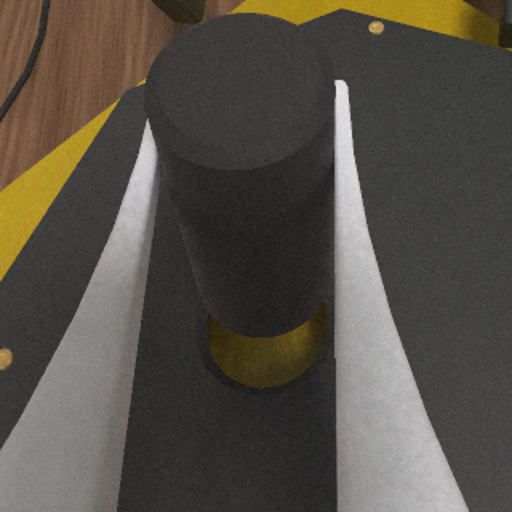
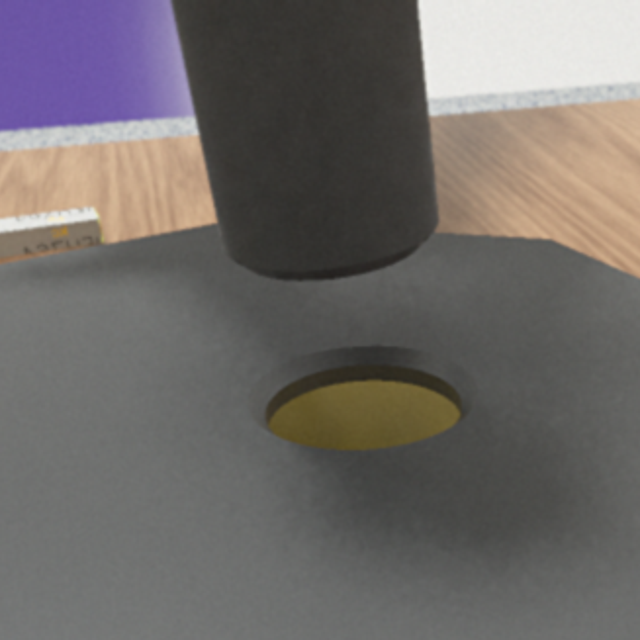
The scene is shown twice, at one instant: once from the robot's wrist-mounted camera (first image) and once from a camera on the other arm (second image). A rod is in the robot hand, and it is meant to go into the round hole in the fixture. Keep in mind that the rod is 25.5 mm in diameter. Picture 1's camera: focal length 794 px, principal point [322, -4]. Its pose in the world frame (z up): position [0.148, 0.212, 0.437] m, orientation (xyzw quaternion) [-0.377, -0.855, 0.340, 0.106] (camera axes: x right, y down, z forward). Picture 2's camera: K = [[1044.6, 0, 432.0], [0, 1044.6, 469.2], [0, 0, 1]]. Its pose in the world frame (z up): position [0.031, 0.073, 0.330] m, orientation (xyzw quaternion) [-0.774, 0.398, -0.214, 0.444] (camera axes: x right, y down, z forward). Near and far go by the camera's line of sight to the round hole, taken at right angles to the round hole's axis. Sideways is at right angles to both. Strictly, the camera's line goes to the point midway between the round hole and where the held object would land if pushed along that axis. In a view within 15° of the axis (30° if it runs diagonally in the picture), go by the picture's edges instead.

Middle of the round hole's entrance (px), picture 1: [265, 318]
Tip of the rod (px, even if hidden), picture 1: [265, 272]
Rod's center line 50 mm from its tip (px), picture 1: [246, 131]
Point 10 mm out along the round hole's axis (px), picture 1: [259, 301]
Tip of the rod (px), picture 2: [333, 246]
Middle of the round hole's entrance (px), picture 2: [363, 393]
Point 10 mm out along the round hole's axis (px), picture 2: [358, 321]
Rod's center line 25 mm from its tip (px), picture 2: [299, 20]
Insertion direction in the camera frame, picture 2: [0.02, 0.86, 0.51]
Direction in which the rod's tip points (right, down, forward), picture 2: [0.10, 0.85, 0.53]
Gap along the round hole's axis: 20.3 mm
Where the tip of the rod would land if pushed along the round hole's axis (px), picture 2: [344, 399]
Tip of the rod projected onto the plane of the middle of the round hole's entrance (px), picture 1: [277, 311]
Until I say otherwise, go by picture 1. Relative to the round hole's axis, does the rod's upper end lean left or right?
Right
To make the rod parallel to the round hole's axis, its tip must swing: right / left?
Right
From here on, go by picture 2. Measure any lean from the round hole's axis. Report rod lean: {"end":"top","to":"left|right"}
{"end":"top","to":"left"}
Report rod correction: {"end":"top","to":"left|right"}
{"end":"top","to":"right"}
